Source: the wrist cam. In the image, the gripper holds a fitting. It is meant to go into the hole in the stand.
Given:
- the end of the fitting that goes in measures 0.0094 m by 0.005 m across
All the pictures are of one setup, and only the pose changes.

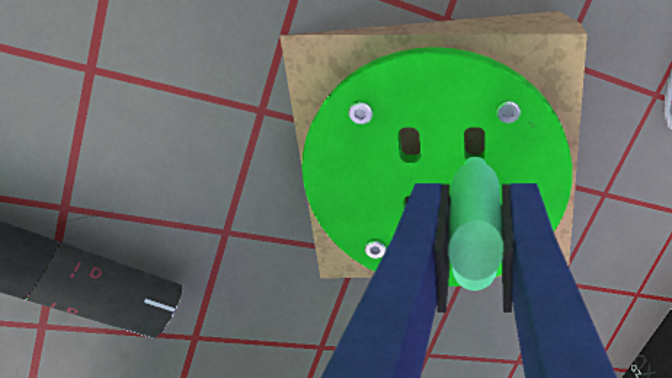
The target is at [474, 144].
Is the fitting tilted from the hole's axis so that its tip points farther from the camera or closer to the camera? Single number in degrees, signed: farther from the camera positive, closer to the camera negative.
2.3
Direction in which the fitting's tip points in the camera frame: [-0.03, -0.43, 0.90]

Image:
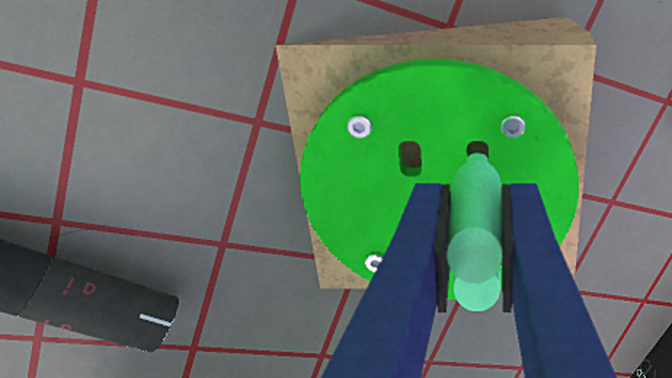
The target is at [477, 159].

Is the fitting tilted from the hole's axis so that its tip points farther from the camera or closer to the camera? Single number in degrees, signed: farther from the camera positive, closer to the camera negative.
0.0
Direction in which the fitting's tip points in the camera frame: [0.00, -0.49, 0.87]

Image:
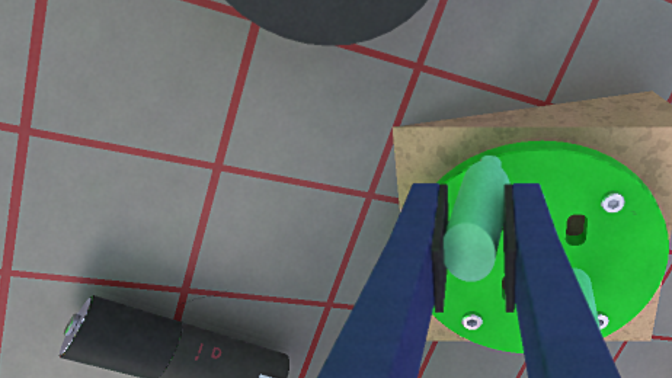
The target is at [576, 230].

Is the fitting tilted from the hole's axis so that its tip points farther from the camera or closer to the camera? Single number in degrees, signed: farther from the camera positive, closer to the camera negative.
3.4
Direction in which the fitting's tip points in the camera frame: [0.14, -0.45, 0.88]

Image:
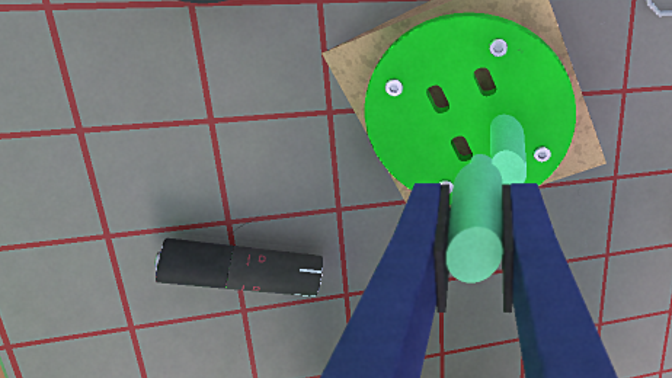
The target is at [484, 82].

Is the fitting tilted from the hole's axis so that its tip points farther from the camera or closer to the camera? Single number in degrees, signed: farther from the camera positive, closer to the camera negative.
0.4
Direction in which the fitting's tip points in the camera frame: [0.01, -0.48, 0.88]

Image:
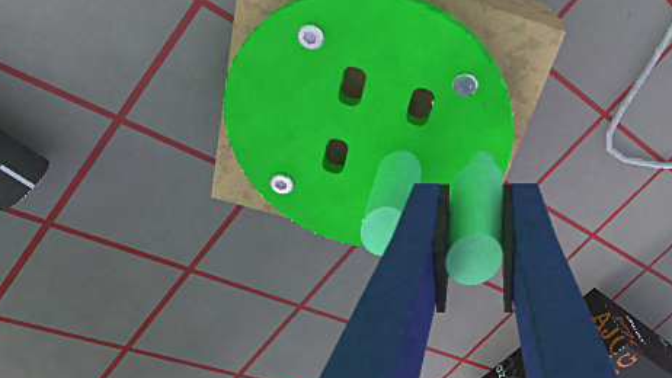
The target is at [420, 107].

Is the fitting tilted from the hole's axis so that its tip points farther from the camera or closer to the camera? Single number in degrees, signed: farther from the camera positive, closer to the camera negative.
-3.2
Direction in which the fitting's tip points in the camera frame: [0.02, -0.54, 0.84]

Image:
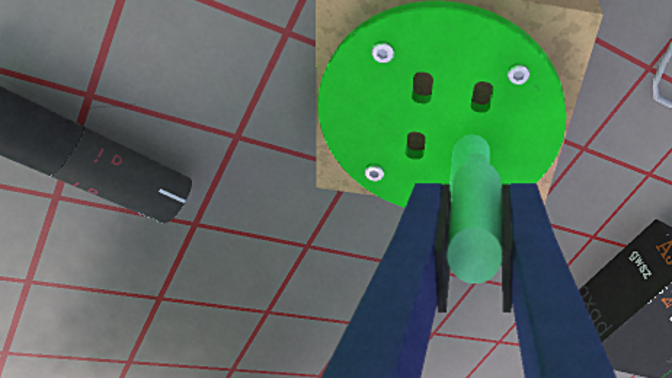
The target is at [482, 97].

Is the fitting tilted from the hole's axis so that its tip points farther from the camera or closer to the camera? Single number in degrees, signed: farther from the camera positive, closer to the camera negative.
7.7
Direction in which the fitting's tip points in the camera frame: [0.00, -0.49, 0.87]

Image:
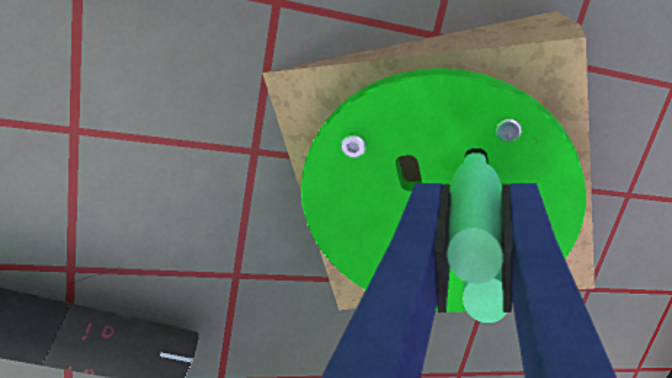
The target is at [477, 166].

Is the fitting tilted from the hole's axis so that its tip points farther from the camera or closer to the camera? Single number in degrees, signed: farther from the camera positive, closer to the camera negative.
-0.5
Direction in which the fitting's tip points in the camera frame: [-0.01, -0.50, 0.87]

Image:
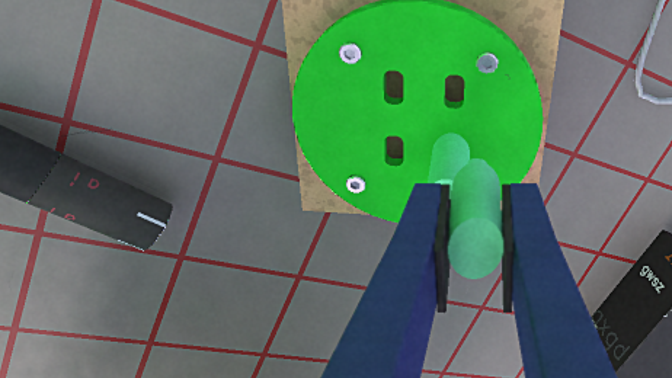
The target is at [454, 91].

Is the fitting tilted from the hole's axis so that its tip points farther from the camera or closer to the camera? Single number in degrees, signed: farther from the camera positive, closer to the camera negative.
6.2
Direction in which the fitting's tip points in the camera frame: [-0.02, -0.40, 0.92]
